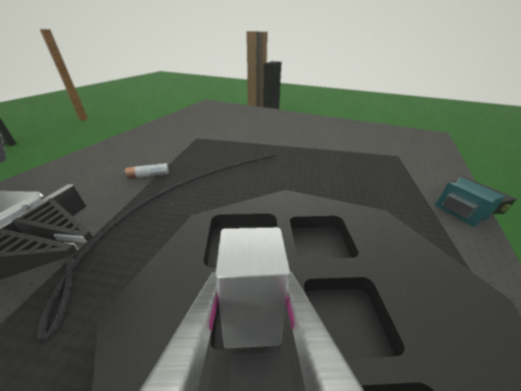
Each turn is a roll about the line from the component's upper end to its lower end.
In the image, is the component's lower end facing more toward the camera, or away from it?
Away
